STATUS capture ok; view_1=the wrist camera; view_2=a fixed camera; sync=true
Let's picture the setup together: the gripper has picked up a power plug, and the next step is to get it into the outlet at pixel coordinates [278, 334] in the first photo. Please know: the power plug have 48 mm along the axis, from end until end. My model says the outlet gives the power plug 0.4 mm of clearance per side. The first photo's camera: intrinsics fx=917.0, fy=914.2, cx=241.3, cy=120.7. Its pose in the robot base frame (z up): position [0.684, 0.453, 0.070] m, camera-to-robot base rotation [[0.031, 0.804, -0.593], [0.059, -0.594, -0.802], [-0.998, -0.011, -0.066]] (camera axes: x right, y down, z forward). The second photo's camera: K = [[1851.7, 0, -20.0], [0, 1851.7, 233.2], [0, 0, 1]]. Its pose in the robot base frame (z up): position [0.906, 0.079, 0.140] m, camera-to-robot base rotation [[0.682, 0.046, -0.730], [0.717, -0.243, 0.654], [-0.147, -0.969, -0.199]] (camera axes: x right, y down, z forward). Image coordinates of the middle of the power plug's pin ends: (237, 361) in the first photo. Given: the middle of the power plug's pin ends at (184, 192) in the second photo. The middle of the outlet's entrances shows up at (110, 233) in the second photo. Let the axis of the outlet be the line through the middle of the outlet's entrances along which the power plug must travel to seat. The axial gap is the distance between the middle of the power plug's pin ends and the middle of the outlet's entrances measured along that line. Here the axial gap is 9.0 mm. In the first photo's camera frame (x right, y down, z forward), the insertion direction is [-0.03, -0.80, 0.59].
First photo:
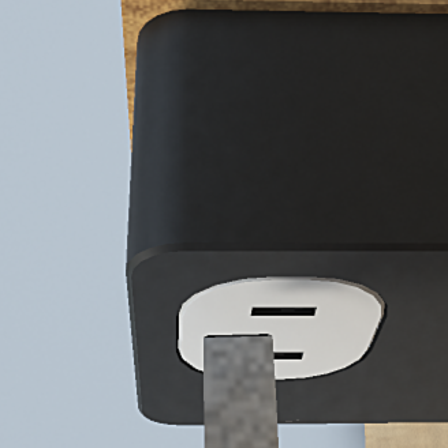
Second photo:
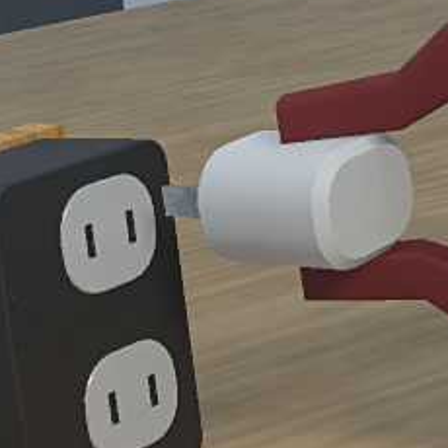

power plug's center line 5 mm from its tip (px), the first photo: (238, 412)
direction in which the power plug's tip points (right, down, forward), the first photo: [-0.03, -0.81, 0.58]
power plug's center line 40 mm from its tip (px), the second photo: (339, 199)
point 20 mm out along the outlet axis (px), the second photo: (183, 238)
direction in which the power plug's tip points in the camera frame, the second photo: [-0.67, -0.05, 0.74]
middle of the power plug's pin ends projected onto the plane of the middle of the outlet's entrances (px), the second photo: (152, 191)
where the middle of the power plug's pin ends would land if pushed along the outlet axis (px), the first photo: (234, 278)

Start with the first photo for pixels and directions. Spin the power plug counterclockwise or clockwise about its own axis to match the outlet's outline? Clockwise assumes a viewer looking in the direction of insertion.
clockwise

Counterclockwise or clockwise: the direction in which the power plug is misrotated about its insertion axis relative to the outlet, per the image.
counterclockwise

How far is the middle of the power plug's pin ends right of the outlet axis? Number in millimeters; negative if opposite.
-4.5

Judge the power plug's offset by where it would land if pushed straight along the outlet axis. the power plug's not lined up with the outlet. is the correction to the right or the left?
to the right

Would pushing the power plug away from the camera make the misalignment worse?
No
